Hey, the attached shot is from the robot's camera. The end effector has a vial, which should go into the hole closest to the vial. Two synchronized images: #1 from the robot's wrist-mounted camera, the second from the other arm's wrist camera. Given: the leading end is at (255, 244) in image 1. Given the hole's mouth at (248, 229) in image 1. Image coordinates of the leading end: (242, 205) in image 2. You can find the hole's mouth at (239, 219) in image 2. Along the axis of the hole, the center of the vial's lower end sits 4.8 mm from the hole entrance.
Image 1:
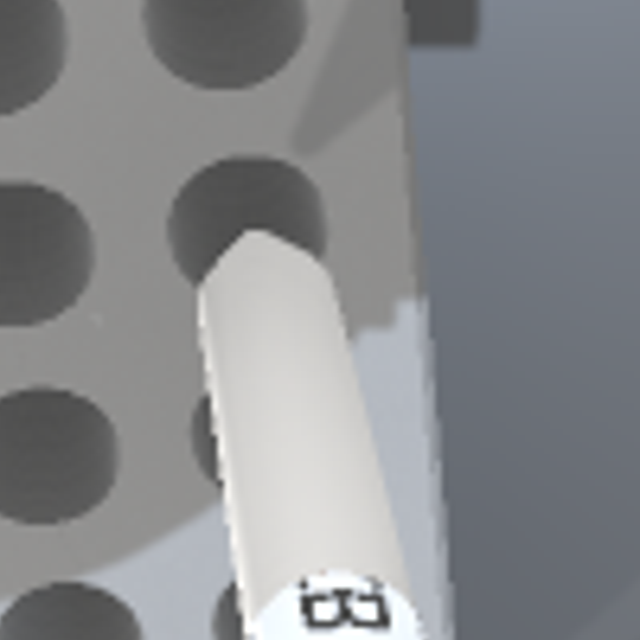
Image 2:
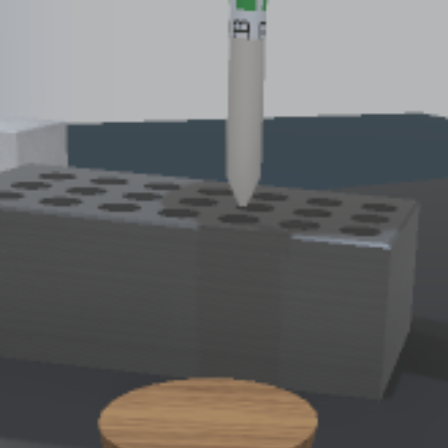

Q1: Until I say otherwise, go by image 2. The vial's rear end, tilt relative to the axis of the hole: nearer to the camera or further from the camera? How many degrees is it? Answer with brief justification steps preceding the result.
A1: If it were straight, the vial would be seen about 78° from end-on
It's seen about 78° from end-on
Its rear end leans 78 - 78 = 0°
=> 0°

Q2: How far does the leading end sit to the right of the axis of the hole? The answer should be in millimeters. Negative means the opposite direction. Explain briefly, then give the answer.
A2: Leading end at (242, 205), hole at (239, 219)
Gap along the axis ≈ 4.8 mm
Pushed straight in, it lands at (242, 219)
Its miss has a component of 3.3 px to the right
Scale that way ≈ 3.09 px/mm
Offset = 3.3 / 3.09 = 1.1 mm
=> 1.1
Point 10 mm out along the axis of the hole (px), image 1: (259, 287)
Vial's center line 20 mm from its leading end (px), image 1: (280, 370)
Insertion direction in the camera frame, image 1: [-0.01, -0.31, 0.95]
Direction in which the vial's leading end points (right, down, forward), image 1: [-0.01, -0.31, 0.95]
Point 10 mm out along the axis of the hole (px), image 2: (239, 189)
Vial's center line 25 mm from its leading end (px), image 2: (244, 128)
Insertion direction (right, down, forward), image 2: [-0.08, 0.96, 0.27]
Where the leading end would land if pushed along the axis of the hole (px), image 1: (249, 217)

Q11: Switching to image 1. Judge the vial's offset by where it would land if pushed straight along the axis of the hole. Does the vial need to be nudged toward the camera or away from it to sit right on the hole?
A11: Away from it

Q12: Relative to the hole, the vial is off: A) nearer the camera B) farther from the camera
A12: A
